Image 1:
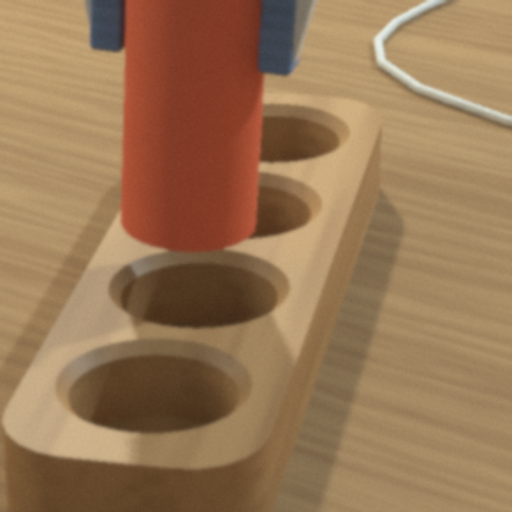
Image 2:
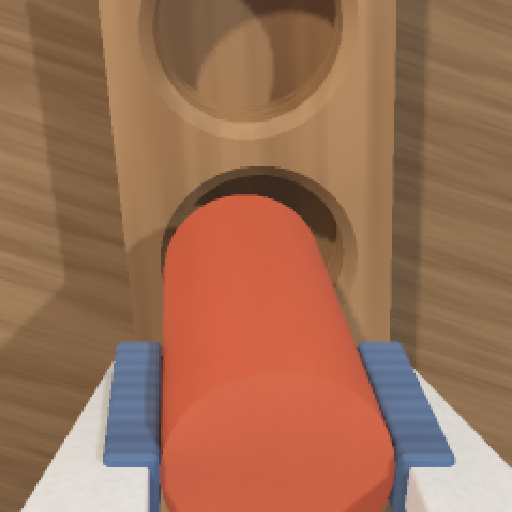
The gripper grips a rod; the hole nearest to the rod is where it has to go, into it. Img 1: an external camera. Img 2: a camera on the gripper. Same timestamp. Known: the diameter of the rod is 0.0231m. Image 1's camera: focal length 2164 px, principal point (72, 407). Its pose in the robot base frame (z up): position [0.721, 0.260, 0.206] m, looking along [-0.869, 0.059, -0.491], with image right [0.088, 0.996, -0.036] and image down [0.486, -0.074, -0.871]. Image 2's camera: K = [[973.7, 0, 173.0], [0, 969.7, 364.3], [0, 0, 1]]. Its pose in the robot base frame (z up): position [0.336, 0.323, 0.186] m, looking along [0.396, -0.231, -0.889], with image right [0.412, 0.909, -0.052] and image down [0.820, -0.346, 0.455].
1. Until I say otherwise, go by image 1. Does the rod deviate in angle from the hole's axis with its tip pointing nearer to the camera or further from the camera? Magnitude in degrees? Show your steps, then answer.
Tip at (187, 222)
30 mm back along its center line: (195, 56)
If it were straight, that would be at (186, 55)
The difference has a component of 1.2 px nearer to the camera
At about 2.14 px/mm, that's 1.2 / 2.14 = 0.6 mm
Its rear end leans asin(0.6 / 30) = 1° that way, so its tip points further from the camera
Answer: Further, 1 degree

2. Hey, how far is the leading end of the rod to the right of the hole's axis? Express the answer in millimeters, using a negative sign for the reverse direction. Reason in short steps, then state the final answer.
Tip at (187, 222), hole at (198, 286)
Gap along the axis ≈ 10.6 mm
Pushed straight in, it lands at (188, 278)
Its miss has a component of 10.4 px to the left
Scale that way ≈ 5.8 px/mm
Offset = 10.4 / 5.8 = 1.8 mm
Answer: -1.8

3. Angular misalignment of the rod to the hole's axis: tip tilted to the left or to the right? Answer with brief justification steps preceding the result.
Tip at (187, 222)
30 mm back along its center line: (195, 56)
If it were straight, that would be at (186, 55)
The difference has a component of 8.9 px to the right
At about 6.1 px/mm, that's 8.9 / 6.1 = 1.5 mm
Its rear end leans asin(1.5 / 30) = 3° that way, so its tip points to the left
Answer: Left

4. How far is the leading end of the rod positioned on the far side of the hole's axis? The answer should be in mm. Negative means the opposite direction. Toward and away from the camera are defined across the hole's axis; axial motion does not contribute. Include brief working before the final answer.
Image 1: tip at (187, 222), hole at (198, 286)
Image 2: tip at (242, 269), hole at (258, 262)
Let g be the gap along the axis, d the offset away from image 1's camera, and s the offset to the right in image 1
s ≈ -1.8 mm
In image 1 it looks 11.1 mm out along the axis: 0.9 g + 0.44 d = 11.1
In image 2 it looks 0.9 mm out along the axis: 0.36 g - 0.92 d - 0.18 s = 0.9
Solving: g = 10.6 mm, d = 3.5 mm
Answer: 3.5
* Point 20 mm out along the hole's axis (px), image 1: (198, 179)
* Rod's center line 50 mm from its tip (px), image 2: (273, 451)
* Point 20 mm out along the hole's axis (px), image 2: (261, 313)
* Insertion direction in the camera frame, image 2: [0.05, -0.46, 0.89]
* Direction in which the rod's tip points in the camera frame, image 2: [0.00, -0.46, 0.89]
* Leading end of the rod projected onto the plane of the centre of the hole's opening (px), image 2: (241, 245)
